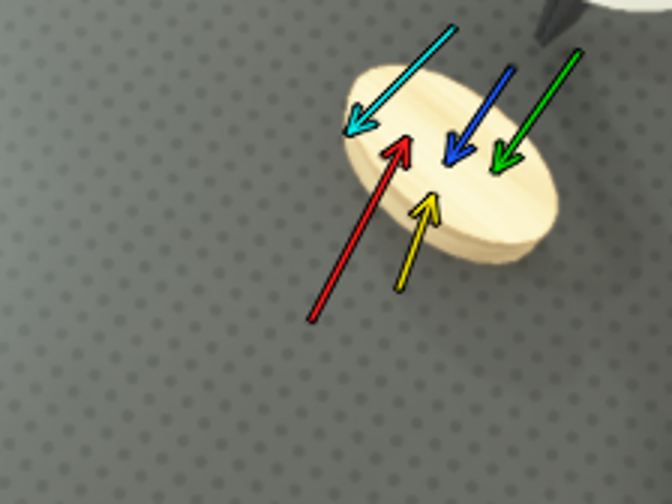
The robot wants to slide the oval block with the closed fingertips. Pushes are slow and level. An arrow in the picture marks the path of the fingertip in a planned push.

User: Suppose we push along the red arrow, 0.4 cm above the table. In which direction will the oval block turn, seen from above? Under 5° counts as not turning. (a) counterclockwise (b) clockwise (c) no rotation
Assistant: b
